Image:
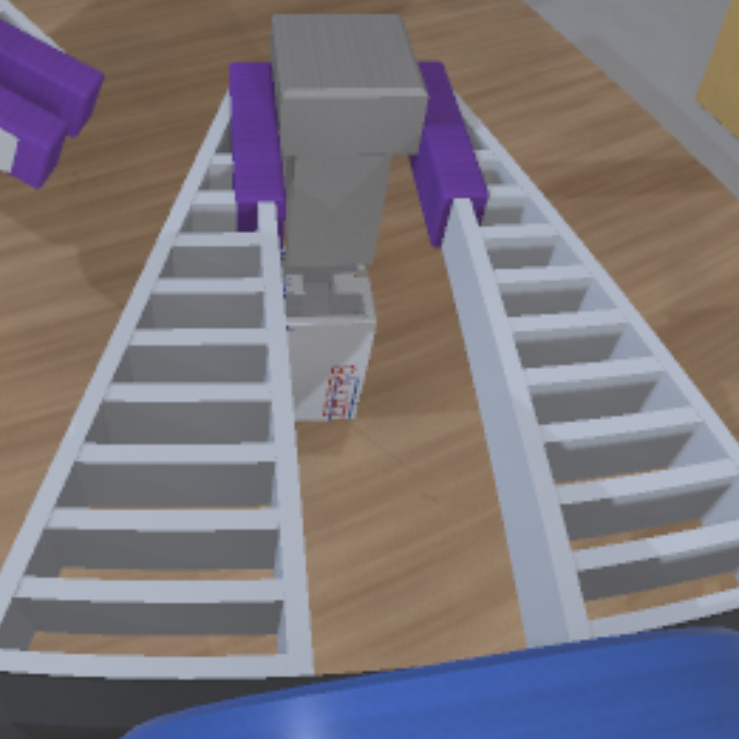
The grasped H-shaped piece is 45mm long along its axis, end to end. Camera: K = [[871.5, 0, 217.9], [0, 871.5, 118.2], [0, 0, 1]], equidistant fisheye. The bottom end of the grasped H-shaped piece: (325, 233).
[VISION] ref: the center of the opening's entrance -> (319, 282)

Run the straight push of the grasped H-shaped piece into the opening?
Yes. It's lined up and straight, so push it straight in.
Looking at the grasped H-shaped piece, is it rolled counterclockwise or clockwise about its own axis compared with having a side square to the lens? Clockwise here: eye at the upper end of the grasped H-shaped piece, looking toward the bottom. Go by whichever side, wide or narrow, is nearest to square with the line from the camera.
counterclockwise
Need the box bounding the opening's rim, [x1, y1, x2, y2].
[277, 251, 364, 315]
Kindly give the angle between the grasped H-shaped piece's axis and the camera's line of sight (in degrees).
43 deg
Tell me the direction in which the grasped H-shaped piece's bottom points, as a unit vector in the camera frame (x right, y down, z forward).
[0.00, 0.77, 0.64]
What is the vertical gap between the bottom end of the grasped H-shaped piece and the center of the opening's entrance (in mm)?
15.3 mm
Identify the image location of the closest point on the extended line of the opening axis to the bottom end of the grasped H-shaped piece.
(326, 234)
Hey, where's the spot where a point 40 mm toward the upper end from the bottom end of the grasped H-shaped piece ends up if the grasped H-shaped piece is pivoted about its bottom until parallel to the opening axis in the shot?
(343, 74)
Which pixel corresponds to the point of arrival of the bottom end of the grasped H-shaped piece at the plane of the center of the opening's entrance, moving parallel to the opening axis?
(319, 282)
